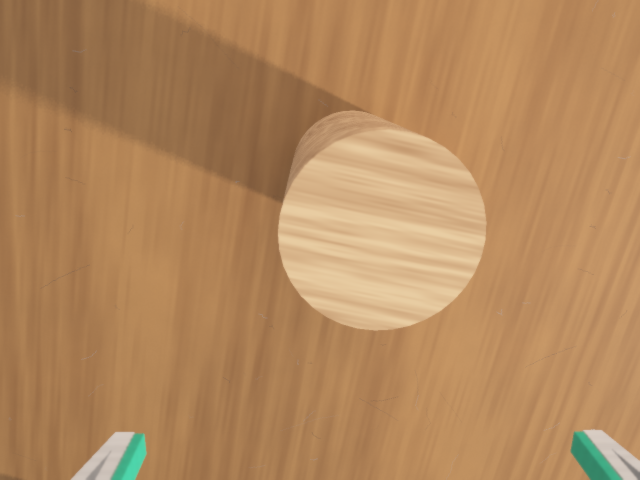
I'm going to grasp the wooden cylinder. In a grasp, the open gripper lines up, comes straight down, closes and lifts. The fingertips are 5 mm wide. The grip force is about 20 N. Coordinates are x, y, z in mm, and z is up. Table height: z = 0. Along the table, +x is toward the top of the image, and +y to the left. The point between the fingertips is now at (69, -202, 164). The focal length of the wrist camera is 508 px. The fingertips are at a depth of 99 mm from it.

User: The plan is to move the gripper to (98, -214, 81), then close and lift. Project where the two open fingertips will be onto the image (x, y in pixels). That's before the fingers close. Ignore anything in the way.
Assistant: (252, 204) and (499, 206)

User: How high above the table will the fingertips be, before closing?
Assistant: 81 mm

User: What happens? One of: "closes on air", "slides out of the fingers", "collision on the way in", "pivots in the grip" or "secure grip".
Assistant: secure grip
